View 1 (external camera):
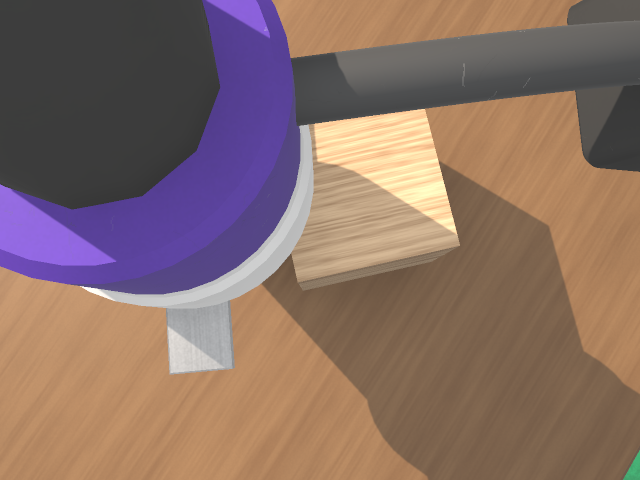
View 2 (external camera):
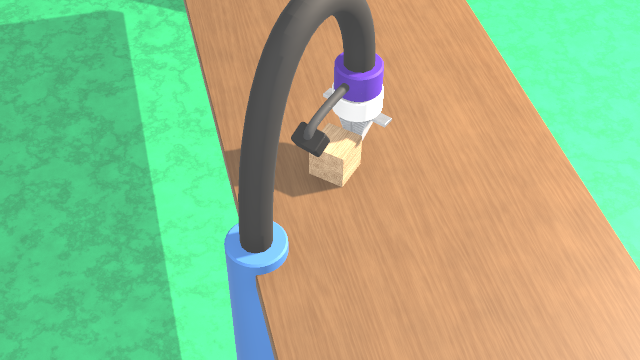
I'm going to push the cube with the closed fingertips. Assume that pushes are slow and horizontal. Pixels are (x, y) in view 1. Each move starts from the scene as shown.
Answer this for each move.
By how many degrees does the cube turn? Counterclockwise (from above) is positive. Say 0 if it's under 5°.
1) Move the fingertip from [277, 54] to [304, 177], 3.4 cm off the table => 21
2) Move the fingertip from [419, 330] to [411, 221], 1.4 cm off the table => 34
